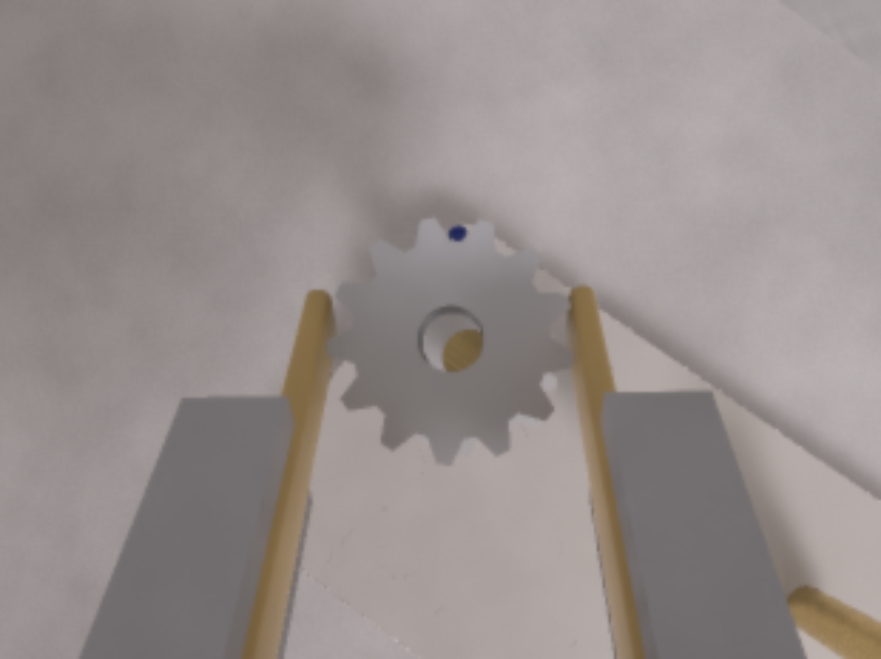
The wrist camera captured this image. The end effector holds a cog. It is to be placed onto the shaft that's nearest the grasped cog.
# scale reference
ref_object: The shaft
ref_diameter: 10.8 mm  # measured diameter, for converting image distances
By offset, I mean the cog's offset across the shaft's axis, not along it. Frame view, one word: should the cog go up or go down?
down
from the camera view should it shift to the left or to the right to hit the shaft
to the right
